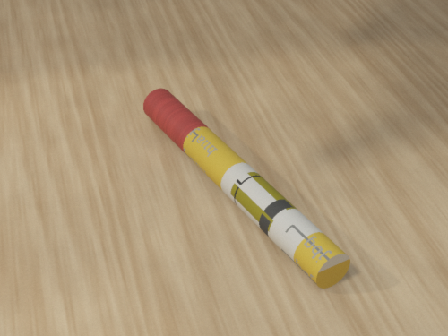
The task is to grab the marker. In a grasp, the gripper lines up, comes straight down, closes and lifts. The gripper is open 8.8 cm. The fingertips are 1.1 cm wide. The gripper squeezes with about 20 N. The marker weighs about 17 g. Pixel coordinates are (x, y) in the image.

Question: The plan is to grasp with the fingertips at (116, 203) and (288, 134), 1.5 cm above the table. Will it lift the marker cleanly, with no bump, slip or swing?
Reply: No
